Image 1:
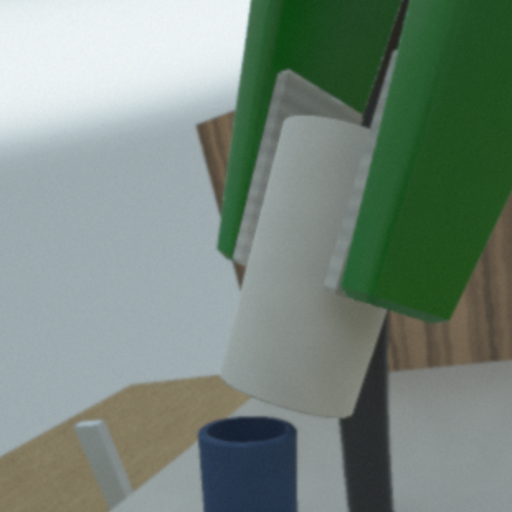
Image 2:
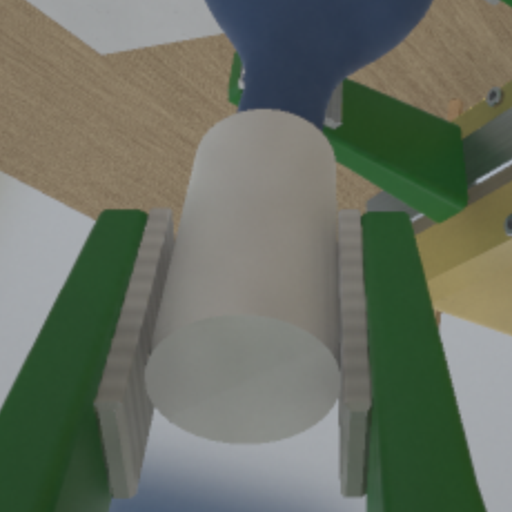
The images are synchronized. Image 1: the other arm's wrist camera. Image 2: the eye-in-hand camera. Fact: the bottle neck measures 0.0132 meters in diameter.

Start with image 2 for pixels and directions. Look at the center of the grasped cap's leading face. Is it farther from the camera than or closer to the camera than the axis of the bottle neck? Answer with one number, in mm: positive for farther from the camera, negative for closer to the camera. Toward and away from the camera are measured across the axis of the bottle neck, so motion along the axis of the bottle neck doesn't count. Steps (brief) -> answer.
Image 2: leading end at (265, 165), bottle neck at (270, 165)
Image 1: leading end at (286, 394), bottle neck at (247, 429)
Let g be the gap along the axis, d the offset away from image 2's camera, and s the offset to the right in image 2
s ≈ -0.6 mm
In image 2 it looks 0.1 mm out along the axis: 0.84 g + 0.55 d = 0.1
In image 1 it looks 5.4 mm across the axis (right is positive): -0.94 d + 0.33 s = 5.4
Solving: g = 4.0 mm, d = -6.0 mm
Answer: -6.0
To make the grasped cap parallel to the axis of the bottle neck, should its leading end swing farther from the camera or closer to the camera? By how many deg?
17° closer
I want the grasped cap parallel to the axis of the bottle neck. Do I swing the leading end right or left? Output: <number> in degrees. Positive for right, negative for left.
+5
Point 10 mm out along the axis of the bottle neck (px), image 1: (244, 353)
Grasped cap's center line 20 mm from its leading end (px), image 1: (331, 242)
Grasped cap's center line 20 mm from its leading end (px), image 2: (252, 289)
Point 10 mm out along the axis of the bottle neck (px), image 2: (255, 229)
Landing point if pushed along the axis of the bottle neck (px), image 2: (271, 140)
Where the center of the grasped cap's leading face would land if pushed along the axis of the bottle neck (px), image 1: (286, 422)
